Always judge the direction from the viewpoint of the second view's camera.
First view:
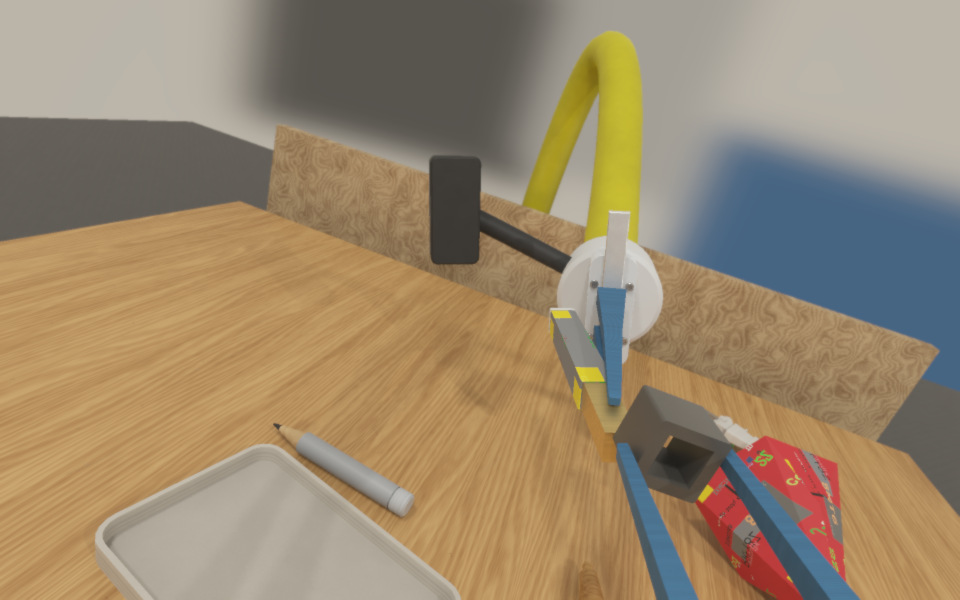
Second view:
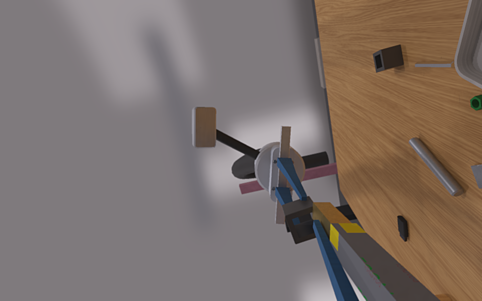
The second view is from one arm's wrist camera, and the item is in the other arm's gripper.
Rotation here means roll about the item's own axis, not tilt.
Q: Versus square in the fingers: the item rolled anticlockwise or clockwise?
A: anticlockwise
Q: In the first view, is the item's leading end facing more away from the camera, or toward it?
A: away
